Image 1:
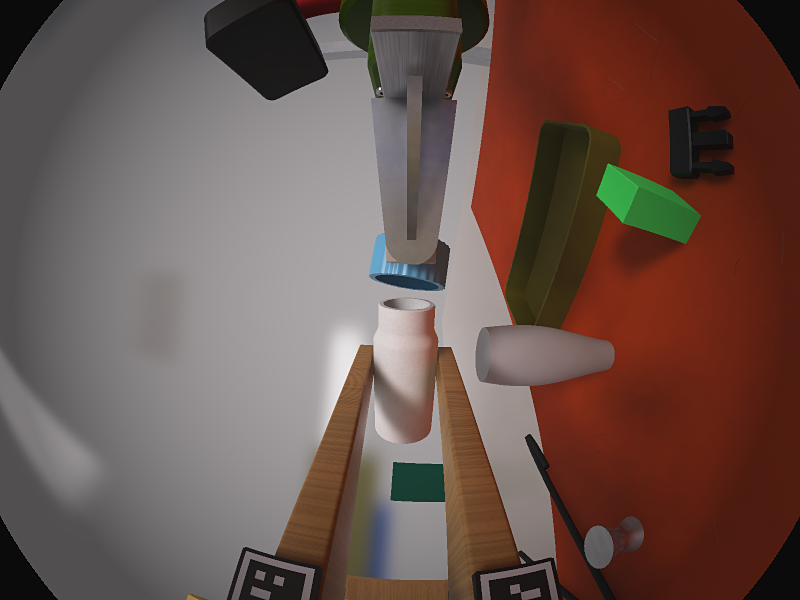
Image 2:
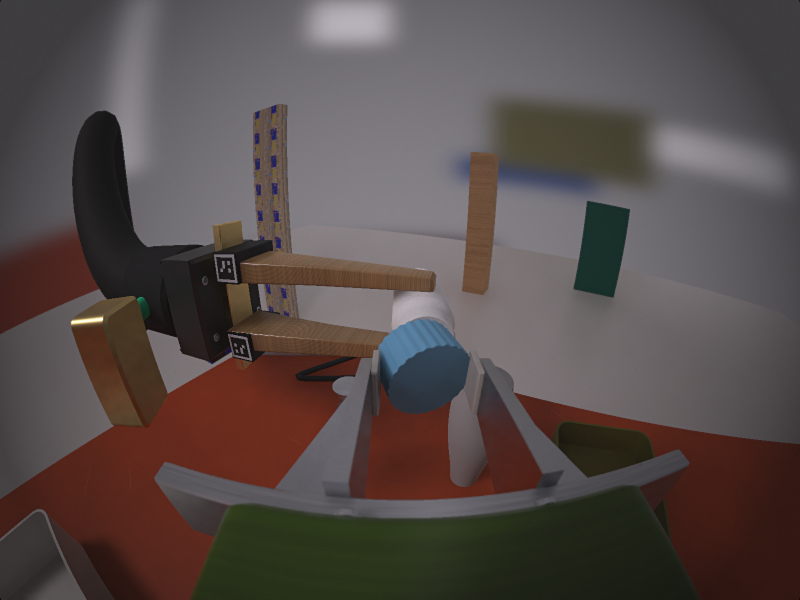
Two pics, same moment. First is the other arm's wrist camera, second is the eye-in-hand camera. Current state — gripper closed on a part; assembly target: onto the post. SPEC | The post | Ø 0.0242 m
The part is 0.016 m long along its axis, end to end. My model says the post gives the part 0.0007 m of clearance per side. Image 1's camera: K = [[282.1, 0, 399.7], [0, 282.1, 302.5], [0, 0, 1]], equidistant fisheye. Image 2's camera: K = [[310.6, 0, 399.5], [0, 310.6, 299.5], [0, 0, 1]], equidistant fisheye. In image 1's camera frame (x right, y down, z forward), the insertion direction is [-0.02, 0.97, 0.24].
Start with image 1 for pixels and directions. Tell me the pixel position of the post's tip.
(406, 303)

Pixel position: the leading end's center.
(406, 282)

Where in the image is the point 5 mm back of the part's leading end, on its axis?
(408, 270)

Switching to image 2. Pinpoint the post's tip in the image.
(426, 343)

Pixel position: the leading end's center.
(414, 354)

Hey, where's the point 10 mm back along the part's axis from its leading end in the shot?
(424, 371)

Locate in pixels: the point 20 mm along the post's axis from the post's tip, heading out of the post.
(430, 370)

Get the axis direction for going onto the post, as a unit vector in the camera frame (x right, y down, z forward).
[0.00, -0.35, 0.94]

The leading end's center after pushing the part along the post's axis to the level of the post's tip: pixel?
(413, 342)

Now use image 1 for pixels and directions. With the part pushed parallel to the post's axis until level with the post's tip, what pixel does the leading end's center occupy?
(406, 306)

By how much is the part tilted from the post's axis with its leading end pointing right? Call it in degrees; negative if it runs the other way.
-7.7

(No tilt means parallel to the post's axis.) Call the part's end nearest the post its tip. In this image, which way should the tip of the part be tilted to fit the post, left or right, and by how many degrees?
Right, 7.7 degrees

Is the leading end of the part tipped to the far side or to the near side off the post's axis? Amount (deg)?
19.4° to the near side

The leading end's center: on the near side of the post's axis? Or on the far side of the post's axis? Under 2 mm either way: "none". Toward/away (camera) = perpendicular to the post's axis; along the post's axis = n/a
Near side
